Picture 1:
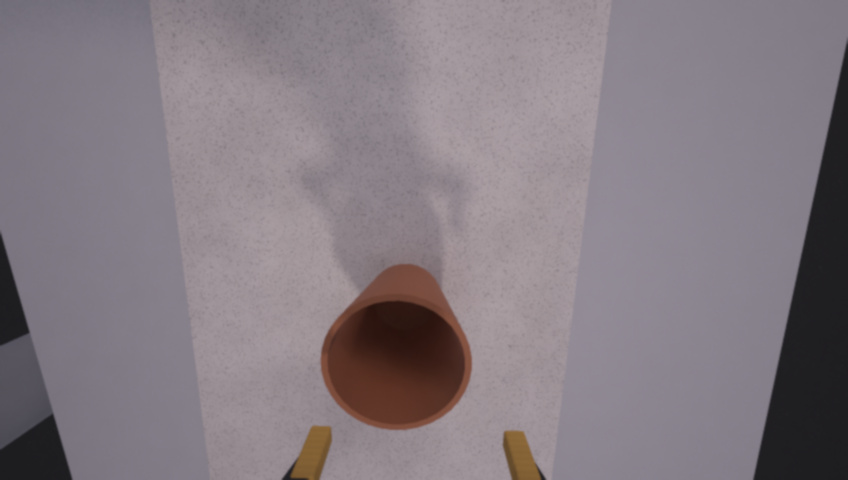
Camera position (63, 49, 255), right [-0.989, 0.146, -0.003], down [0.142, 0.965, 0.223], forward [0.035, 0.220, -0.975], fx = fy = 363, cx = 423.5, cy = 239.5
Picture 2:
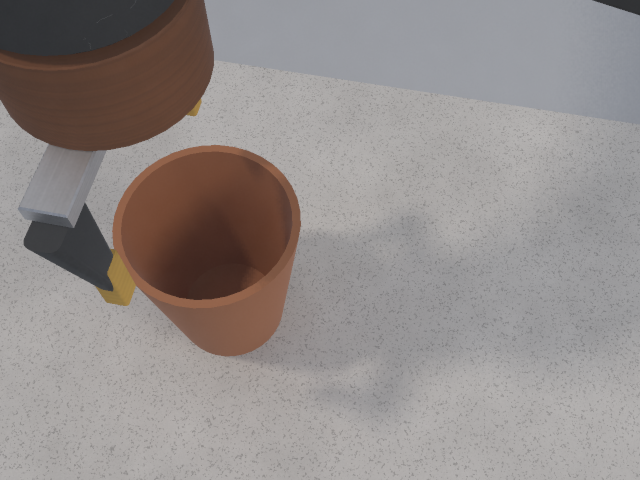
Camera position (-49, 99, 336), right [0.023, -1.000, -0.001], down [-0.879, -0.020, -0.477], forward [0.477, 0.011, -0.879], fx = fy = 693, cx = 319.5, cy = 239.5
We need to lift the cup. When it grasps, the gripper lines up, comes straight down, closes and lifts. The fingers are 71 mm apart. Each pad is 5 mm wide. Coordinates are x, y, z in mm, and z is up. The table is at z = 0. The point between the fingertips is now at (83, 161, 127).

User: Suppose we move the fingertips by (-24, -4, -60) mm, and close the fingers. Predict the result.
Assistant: It's held firmly, and lifts cleanly.
